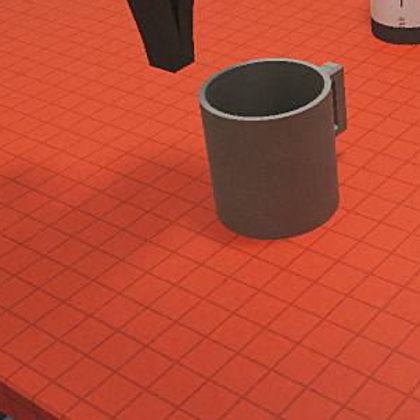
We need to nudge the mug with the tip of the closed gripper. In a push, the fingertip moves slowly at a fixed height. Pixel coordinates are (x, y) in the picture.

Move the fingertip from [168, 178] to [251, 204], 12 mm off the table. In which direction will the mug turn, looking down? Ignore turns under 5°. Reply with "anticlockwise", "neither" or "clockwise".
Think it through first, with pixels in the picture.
In the picture, it goes mostly right.
The center of mass is at [279, 150]. Projected to the push's height, it's at [282, 180].
The push's line passes below the center of mass.
Pushing right, below the center of mass, turns it counterclockwise.
Answer: anticlockwise
